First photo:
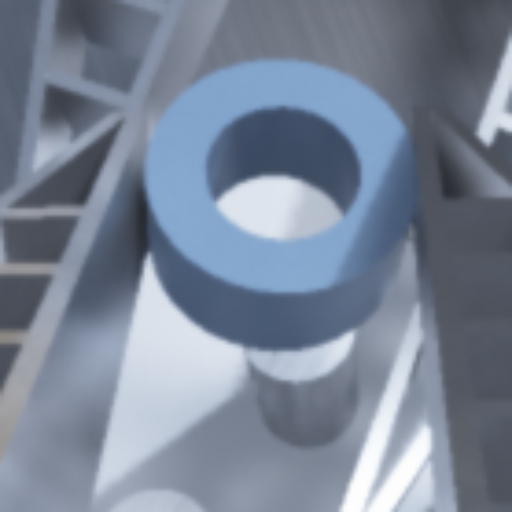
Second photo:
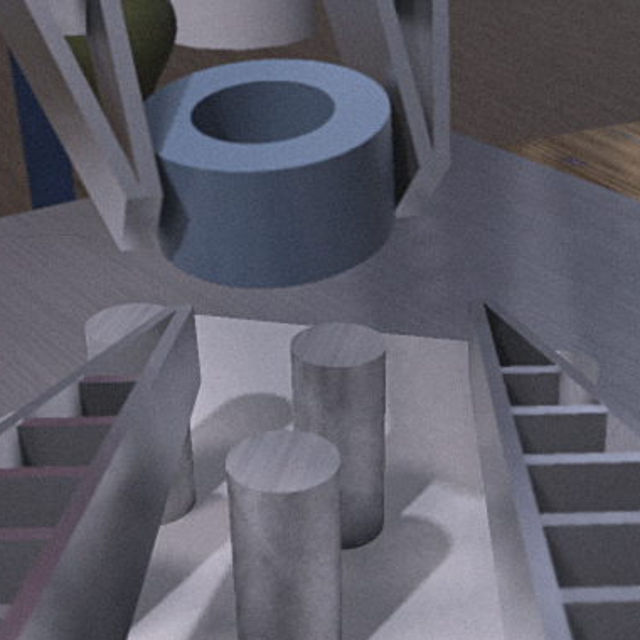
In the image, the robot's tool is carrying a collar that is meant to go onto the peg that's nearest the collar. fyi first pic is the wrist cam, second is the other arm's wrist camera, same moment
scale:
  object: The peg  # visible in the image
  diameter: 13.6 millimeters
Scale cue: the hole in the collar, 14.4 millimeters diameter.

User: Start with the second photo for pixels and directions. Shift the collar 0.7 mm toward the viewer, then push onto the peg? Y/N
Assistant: No. Swing the collar's tail end 4 degrees to the right and 8 degrees away from the viewer, pivoting on its bottom. Then make that move, and guide it straight on.
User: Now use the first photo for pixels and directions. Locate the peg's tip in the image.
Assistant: (297, 326)
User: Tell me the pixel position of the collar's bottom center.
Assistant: (276, 238)
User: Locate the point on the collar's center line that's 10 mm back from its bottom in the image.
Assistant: (282, 187)
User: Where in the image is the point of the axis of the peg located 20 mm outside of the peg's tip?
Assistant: (287, 266)
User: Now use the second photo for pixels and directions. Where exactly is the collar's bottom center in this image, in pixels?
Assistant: (277, 224)
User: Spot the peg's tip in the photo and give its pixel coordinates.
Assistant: (283, 459)
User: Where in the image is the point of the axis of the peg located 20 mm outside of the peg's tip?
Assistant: (277, 309)
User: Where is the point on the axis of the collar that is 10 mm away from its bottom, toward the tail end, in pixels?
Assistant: (266, 138)
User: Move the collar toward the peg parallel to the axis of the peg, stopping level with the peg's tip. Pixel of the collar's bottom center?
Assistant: (285, 456)
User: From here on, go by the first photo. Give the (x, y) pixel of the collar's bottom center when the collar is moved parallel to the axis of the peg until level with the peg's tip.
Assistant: (292, 331)
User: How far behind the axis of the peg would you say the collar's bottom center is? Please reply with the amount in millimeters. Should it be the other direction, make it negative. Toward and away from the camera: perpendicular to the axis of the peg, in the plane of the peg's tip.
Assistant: -0.6
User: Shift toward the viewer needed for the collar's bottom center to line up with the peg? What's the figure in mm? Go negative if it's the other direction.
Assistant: -0.6
